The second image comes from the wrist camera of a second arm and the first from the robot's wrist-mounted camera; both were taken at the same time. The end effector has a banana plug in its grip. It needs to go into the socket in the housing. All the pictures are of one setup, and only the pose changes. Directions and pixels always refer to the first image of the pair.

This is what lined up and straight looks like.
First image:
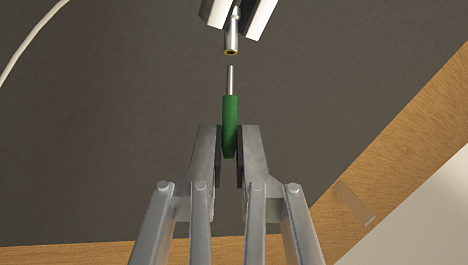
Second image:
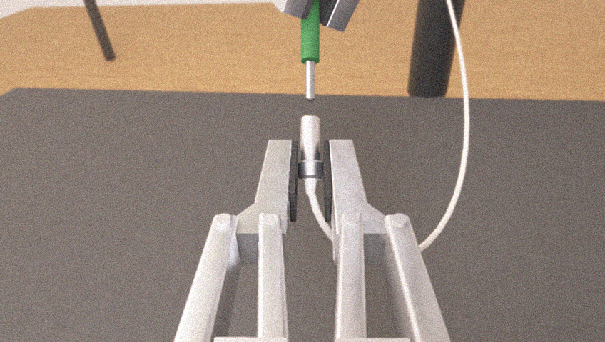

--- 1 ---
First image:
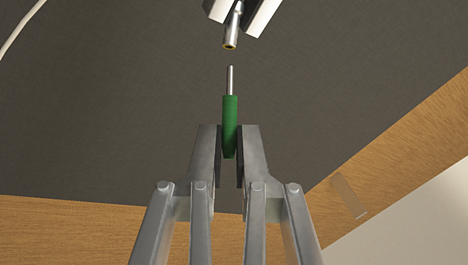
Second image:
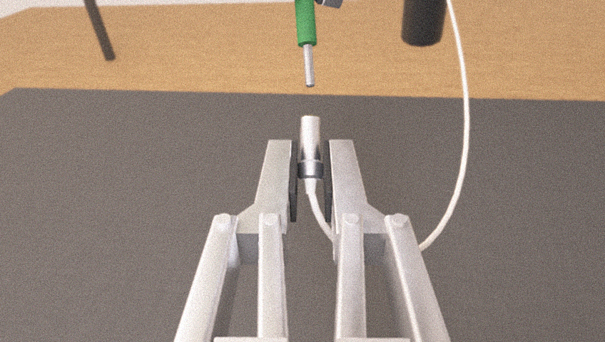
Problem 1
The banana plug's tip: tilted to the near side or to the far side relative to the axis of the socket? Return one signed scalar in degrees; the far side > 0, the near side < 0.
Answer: 5
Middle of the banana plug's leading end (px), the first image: [230, 65]
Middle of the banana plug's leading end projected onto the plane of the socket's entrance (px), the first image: [233, 45]
